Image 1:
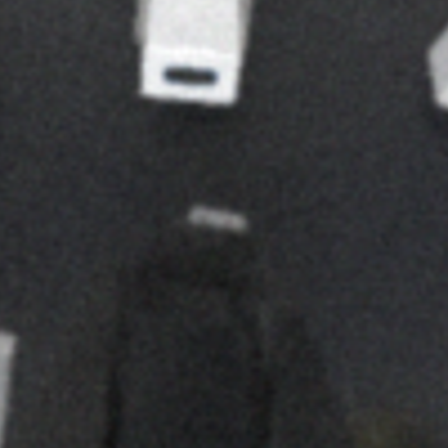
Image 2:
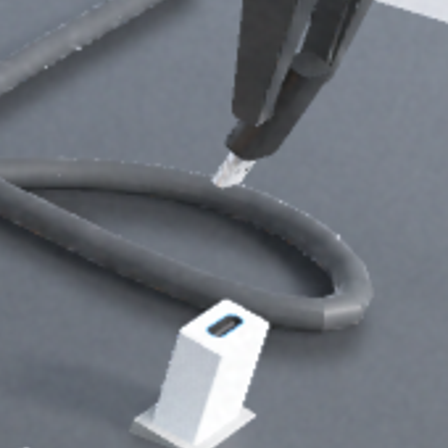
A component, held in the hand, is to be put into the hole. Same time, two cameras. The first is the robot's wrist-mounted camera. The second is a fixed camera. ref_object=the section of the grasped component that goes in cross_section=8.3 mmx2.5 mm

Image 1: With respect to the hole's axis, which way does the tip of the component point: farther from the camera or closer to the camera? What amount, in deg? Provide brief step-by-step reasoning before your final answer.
Tip at (219, 219)
20 mm back along its center line: (187, 286)
If it were straight, that would be at (217, 319)
The difference has a component of 26.1 px closer to the camera
At about 5.4 px/mm, that's 26.1 / 5.4 = 4.8 mm
Its tail end leans asin(4.8 / 20) = 14° that way, so its tip points farther from the camera
Answer: Farther, 14°
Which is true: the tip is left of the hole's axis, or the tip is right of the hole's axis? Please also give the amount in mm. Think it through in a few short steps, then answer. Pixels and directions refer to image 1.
Tip at (219, 219), hole at (190, 76)
Gap along the axis ≈ 28.4 mm
Pushed straight in, it lands at (220, 106)
Its miss has a component of 30.9 px right
Scale that way ≈ 6.11 px/mm
Offset = 30.9 / 6.11 = 5.1 mm
Answer: Right, 5.1 mm
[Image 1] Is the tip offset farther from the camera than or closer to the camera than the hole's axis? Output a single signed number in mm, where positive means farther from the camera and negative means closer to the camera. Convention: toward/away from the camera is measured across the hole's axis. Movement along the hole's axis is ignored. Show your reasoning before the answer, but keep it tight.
Image 1: tip at (219, 219), hole at (190, 76)
Image 2: tip at (225, 181), hole at (225, 325)
Let g be the gap along the axis, d the offset away from image 1's camera, and s the offset to the right in image 1
s ≈ 5.1 mm
In image 1 it looks 20.4 mm out along the axis: 0.55 g + 0.83 d - 0.02 s = 20.4
In image 2 it looks 22.5 mm out along the axis: 0.85 g + 0.17 d - 0.5 s = 22.5
Solving: g = 28.3 mm, d = 6.0 mm
Answer: 6.0
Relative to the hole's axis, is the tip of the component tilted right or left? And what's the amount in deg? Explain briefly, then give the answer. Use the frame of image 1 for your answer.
Tip at (219, 219)
20 mm back along its center line: (187, 286)
If it were straight, that would be at (217, 319)
The difference has a component of 30.8 px left
At about 7.84 px/mm, that's 30.8 / 7.84 = 3.9 mm
Its tail end leans asin(3.9 / 20) = 11° that way, so its tip points right
Answer: Right, 11°
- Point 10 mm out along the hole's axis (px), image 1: (188, 111)
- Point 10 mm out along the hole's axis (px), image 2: (240, 277)
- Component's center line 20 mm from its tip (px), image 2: (293, 84)
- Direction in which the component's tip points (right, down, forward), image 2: [-0.46, 0.69, 0.56]
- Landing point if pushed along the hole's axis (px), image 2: (182, 322)
